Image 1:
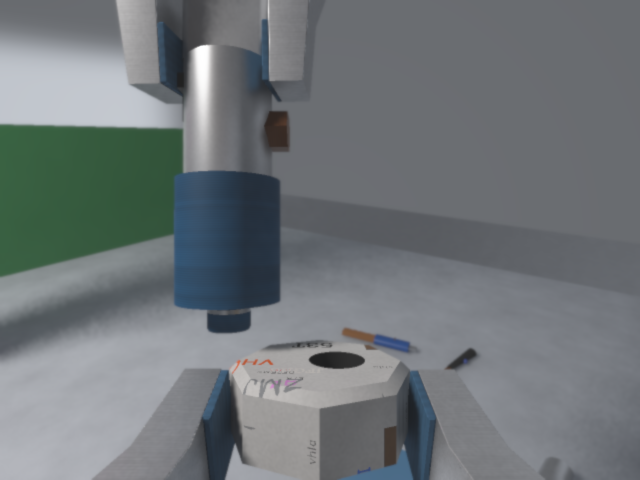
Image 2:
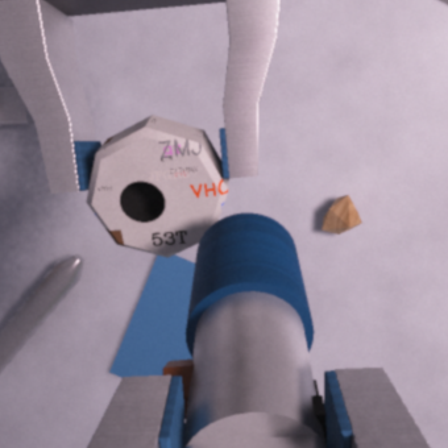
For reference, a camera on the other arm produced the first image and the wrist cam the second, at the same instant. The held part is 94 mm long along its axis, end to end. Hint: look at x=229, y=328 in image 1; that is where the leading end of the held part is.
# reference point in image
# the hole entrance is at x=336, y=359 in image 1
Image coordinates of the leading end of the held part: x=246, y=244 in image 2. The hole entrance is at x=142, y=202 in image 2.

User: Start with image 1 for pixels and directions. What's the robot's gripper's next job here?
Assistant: Move the held part 28 mm to the right and 19 mm nearer to the camera. Then slide it straight in.
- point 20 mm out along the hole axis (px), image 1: x=337, y=278
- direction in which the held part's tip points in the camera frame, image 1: [0.00, 1.00, -0.01]
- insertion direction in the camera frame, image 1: [0.00, 1.00, -0.01]
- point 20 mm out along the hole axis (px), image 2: x=129, y=233
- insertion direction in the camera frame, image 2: [-0.02, -0.41, 0.91]
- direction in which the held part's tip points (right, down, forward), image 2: [-0.03, -0.41, 0.91]
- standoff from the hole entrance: 4 mm
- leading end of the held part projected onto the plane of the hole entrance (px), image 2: x=246, y=238
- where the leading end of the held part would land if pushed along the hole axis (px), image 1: x=229, y=342
